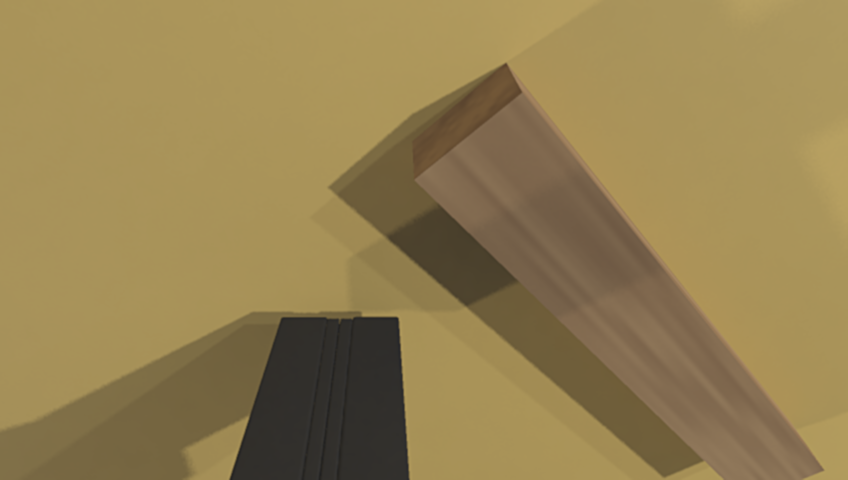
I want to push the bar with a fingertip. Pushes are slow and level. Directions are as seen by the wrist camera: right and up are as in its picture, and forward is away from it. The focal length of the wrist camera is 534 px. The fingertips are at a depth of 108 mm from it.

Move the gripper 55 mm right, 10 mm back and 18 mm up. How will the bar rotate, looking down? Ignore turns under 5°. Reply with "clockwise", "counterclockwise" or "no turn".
clockwise
